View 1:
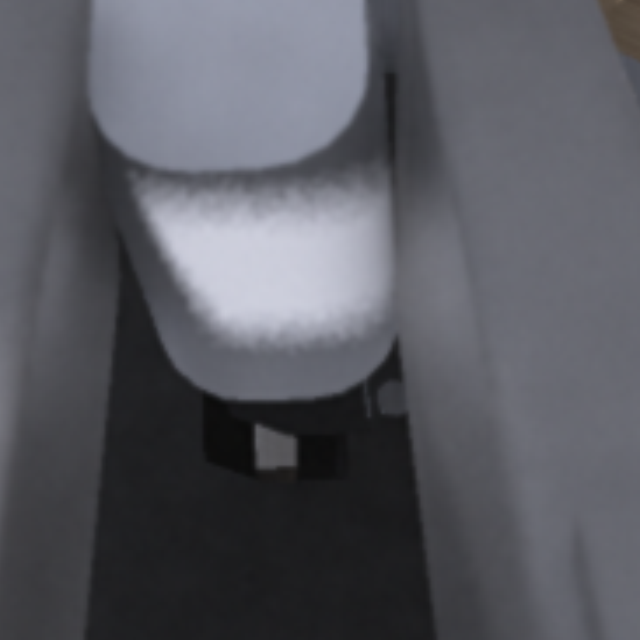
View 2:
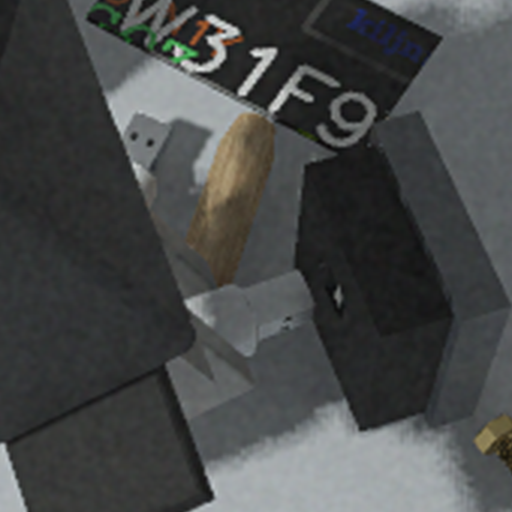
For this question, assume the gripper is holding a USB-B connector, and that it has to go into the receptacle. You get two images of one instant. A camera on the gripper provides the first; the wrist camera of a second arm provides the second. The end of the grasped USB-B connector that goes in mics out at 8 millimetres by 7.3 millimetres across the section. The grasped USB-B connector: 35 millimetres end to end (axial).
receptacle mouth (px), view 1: (273, 405)
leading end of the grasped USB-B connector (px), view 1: (298, 363)
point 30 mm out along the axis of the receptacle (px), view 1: (274, 105)
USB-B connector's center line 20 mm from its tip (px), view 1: (263, 199)
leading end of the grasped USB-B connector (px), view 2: (305, 296)
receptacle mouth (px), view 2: (335, 295)
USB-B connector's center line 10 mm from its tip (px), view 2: (255, 314)
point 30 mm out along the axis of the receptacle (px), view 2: (175, 342)
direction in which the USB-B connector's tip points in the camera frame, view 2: [0.89, -0.35, 0.30]
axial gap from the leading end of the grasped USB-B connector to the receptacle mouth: 5.2 mm
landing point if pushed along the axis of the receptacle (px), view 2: (332, 288)
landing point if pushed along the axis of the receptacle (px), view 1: (297, 404)

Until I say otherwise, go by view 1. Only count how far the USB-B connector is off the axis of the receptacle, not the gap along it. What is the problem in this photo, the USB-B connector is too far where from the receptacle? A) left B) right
B

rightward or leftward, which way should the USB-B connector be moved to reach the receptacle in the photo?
leftward

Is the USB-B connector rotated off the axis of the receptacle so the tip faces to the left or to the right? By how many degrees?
5 degrees right

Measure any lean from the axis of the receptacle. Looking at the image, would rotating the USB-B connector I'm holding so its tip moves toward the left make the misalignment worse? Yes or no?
No

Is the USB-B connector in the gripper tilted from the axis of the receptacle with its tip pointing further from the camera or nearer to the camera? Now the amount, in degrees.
5 degrees further

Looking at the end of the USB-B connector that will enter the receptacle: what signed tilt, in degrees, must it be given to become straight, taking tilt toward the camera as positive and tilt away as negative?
5°

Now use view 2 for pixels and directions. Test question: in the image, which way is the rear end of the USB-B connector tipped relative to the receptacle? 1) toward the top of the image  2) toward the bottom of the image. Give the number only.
2

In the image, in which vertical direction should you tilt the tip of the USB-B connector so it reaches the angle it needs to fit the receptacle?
Down

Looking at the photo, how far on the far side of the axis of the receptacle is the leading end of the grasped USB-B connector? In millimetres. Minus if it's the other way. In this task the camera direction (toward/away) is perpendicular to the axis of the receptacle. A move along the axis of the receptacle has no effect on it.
0.6
